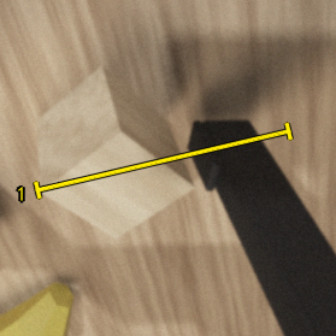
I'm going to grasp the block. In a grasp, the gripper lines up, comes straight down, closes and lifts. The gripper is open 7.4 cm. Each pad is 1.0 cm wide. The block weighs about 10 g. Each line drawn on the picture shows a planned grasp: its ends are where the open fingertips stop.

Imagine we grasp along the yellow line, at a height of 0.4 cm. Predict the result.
It slips out as the fingers close.
